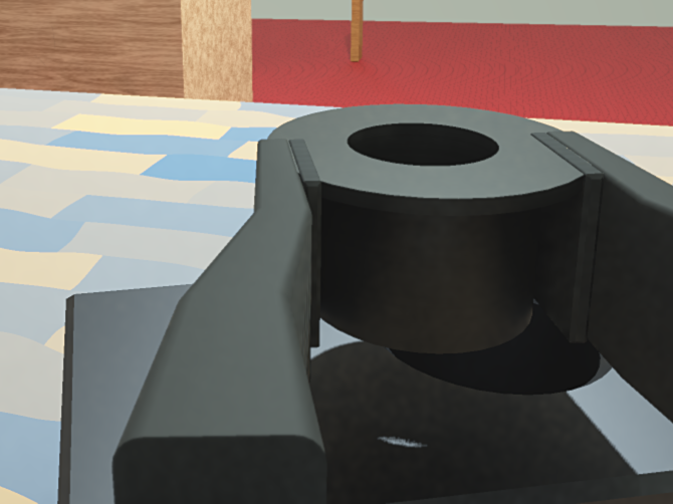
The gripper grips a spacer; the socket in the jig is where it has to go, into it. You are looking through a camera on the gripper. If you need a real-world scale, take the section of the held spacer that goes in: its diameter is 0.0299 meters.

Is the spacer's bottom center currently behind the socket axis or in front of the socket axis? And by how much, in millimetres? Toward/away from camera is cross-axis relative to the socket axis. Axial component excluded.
13.2 mm in front

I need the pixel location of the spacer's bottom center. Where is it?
(414, 294)

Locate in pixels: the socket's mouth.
(487, 326)

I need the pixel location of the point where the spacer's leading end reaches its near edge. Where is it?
(406, 351)

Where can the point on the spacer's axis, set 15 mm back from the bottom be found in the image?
(419, 192)

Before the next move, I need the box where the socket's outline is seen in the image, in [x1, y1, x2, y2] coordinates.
[382, 280, 601, 385]

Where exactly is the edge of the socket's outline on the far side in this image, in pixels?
(486, 281)

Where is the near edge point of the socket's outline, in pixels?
(488, 383)

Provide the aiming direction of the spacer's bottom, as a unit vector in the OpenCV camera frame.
[0.04, 0.96, 0.27]

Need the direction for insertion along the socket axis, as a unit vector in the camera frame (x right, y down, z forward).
[0.04, 0.96, 0.27]

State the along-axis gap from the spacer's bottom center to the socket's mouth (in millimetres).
10.6

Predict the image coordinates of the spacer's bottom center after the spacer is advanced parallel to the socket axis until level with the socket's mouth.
(411, 362)
